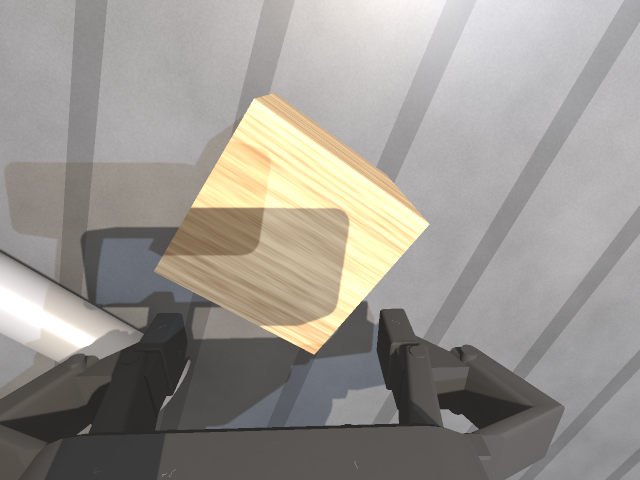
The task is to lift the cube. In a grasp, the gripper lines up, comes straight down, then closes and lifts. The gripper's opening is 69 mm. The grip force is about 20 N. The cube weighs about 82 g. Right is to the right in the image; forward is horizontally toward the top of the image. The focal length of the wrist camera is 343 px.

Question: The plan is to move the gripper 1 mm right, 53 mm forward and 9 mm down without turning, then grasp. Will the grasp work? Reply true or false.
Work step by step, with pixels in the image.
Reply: Open fingertips: (172, 183) and (388, 181)
Their height above the table: 24 mm
Way in: a finger hits the cube at (413, 212).
Answer: false

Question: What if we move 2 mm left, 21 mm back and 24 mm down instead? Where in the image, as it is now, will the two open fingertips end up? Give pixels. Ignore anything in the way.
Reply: (207, 336) and (360, 333)

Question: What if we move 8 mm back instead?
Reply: (190, 352) and (376, 347)

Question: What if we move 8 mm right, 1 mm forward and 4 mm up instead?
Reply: (205, 340) and (402, 335)

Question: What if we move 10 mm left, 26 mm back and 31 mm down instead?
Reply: (196, 334) and (342, 331)

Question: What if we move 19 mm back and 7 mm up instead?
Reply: (189, 389) and (377, 384)

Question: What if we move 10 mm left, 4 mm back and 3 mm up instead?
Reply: (158, 350) and (351, 345)
